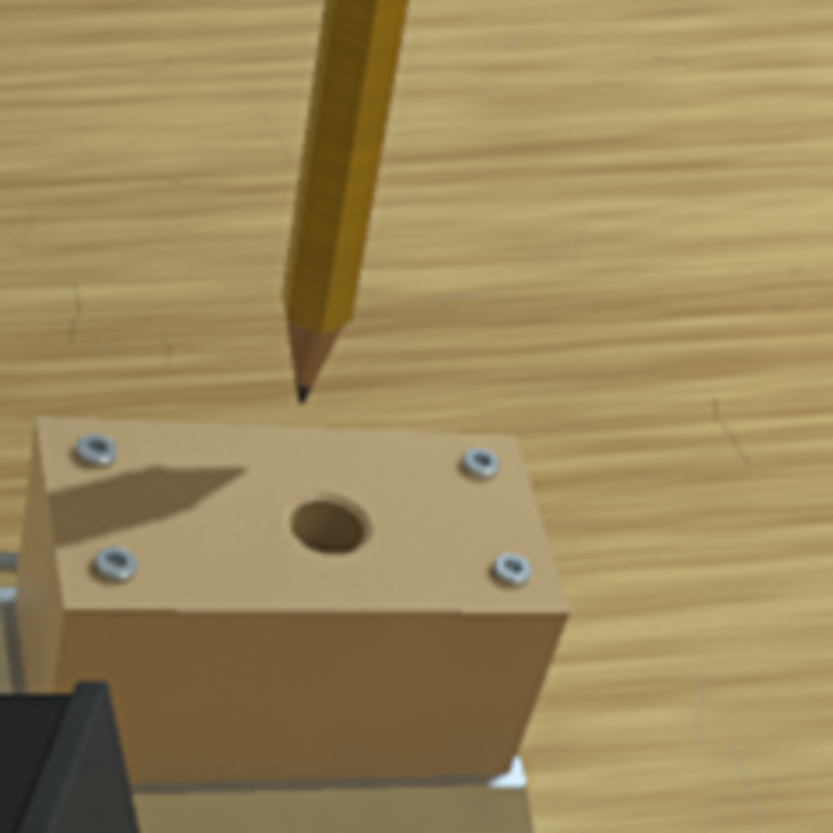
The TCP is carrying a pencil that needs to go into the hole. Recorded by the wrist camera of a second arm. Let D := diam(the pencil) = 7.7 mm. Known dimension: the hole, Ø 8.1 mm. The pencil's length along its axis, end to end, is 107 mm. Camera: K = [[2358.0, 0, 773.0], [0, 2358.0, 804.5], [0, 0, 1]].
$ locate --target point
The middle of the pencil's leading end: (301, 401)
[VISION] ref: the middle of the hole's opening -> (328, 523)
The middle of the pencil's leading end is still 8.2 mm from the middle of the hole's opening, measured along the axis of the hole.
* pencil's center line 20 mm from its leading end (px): (325, 253)
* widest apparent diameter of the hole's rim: 78 px
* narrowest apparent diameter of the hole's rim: 52 px
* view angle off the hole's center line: 46°
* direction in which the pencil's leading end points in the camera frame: [-0.27, 0.60, 0.75]
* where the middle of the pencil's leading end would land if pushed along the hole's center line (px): (288, 457)
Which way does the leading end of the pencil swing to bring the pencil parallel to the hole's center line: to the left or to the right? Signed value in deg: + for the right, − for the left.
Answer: -3
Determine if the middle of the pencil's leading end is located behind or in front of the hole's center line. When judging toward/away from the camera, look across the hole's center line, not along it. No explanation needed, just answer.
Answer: behind
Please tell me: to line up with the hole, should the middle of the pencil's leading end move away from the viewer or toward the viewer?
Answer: toward
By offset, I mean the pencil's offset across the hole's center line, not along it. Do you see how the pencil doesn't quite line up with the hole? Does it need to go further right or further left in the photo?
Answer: It needs to go further right.
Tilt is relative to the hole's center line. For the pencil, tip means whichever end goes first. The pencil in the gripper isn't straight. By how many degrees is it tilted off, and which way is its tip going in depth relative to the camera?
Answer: 2°, tip away from the camera
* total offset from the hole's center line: 10.1 mm
